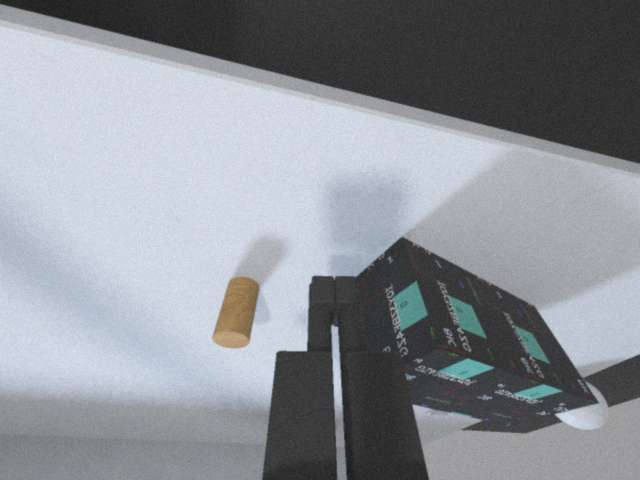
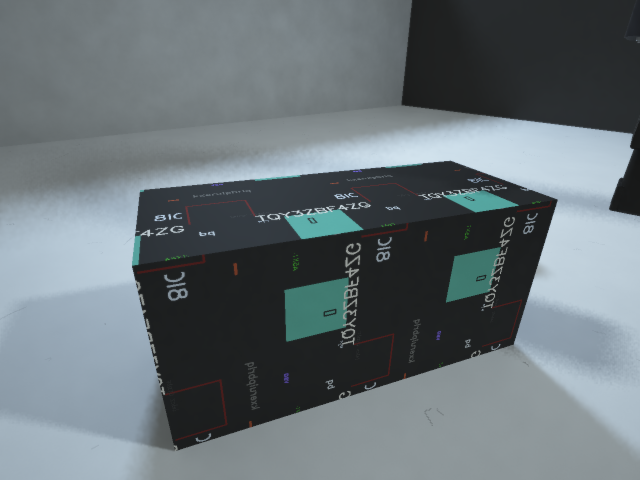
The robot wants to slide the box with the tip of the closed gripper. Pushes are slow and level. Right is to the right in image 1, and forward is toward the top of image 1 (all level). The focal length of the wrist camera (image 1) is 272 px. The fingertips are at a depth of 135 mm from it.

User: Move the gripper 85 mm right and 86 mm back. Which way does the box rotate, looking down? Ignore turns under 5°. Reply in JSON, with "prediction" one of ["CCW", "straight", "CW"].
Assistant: {"prediction": "straight"}

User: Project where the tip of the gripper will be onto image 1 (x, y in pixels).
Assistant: (447, 361)

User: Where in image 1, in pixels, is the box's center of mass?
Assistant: (460, 340)

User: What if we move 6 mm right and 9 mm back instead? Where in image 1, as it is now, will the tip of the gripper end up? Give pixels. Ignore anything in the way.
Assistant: (343, 300)

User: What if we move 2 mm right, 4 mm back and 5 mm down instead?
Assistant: (337, 286)

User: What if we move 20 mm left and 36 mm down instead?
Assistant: (297, 240)

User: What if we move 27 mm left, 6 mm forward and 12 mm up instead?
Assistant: (273, 303)
